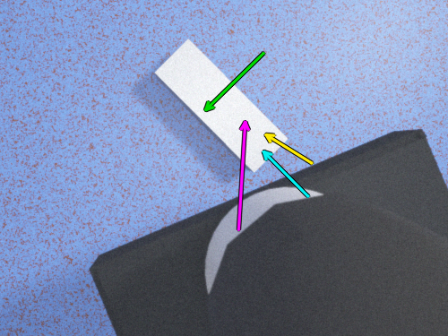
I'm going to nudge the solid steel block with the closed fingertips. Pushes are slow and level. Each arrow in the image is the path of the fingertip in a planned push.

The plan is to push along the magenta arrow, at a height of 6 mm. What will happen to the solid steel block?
It slides, and turns counterclockwise by about 25° (seen from above).
